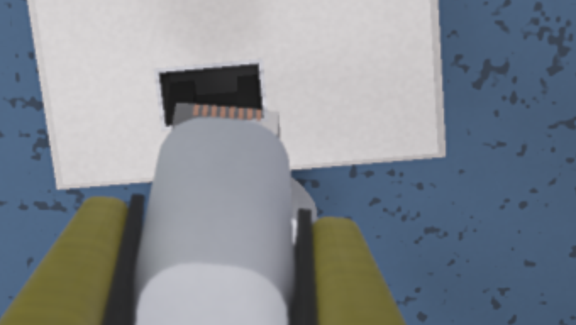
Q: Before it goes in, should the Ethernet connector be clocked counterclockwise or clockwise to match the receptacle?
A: counterclockwise
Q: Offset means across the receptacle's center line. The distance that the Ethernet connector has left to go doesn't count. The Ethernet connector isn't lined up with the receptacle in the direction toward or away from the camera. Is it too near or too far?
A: Too near
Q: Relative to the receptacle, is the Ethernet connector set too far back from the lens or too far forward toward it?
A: Too far forward toward the lens, 1.2 mm.
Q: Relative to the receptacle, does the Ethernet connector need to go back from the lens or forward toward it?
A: Back from the lens, 1.2 mm.
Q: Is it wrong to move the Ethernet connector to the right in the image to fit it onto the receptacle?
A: Yes
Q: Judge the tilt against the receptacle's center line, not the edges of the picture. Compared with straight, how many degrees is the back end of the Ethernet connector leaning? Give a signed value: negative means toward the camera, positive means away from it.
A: -4°
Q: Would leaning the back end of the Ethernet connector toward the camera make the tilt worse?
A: Yes
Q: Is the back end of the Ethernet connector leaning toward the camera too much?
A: Yes
